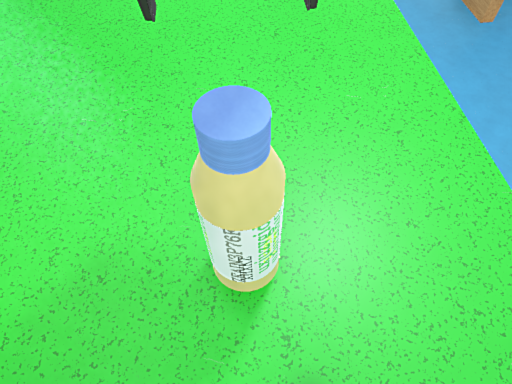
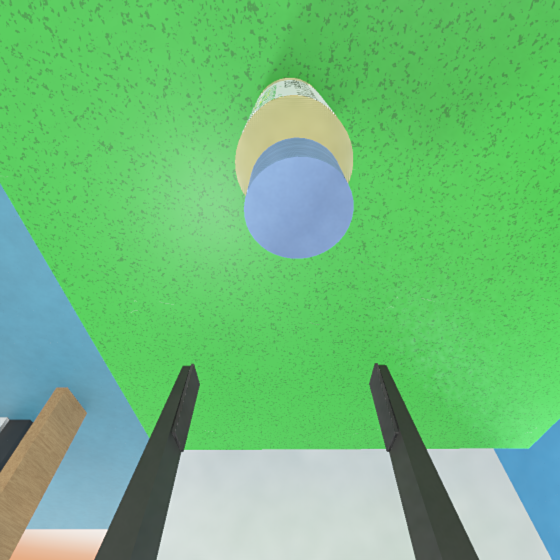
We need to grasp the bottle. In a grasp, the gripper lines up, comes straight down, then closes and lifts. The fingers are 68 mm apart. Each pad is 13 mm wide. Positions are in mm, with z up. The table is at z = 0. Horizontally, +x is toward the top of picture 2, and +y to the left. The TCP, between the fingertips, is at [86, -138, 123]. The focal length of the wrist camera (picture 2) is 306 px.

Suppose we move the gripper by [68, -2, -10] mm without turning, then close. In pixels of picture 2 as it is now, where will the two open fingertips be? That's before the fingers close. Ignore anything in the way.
[173, 198] and [414, 195]

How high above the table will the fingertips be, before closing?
113 mm

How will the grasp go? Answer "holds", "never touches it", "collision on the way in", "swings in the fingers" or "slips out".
holds

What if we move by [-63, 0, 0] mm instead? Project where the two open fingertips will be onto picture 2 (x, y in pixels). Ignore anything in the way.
[217, 447] and [349, 447]

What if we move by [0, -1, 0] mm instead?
[200, 373] and [374, 372]
